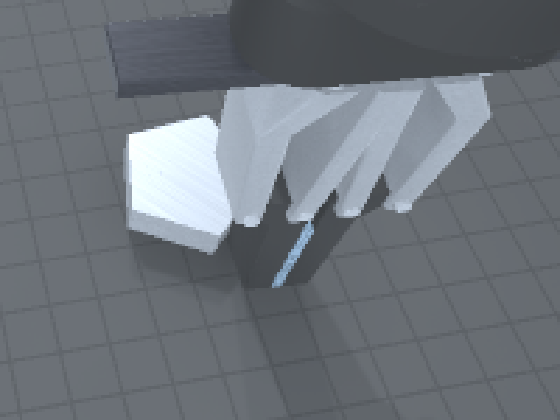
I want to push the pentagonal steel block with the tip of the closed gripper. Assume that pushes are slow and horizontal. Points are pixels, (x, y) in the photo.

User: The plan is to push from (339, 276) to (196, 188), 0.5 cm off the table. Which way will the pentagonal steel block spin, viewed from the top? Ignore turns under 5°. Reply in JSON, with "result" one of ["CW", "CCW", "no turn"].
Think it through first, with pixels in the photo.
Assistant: In the photo, it goes mostly left.
The center of mass is at (186, 182).
The push's line passes through the center of mass.
Pushing left, through the center of mass, slides it with almost no turn.
Answer: {"result": "no turn"}
